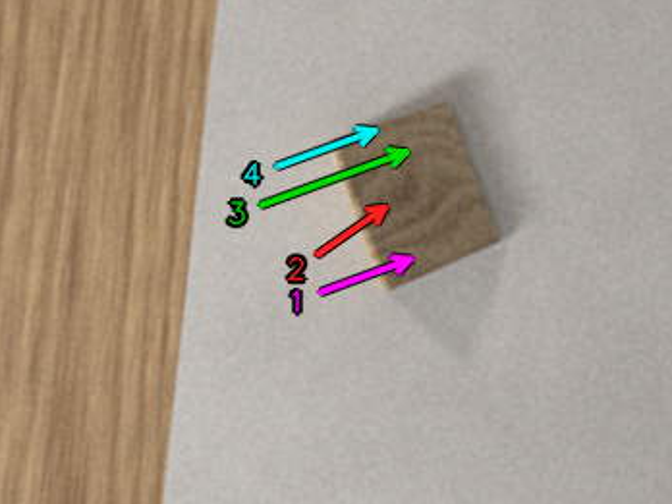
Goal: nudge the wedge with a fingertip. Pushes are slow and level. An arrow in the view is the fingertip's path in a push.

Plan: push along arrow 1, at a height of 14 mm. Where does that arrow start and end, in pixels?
From (321, 292) to (410, 259)

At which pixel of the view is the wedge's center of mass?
(399, 198)

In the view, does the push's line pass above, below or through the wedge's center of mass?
Below it

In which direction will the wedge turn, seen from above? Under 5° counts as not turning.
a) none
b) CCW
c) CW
b
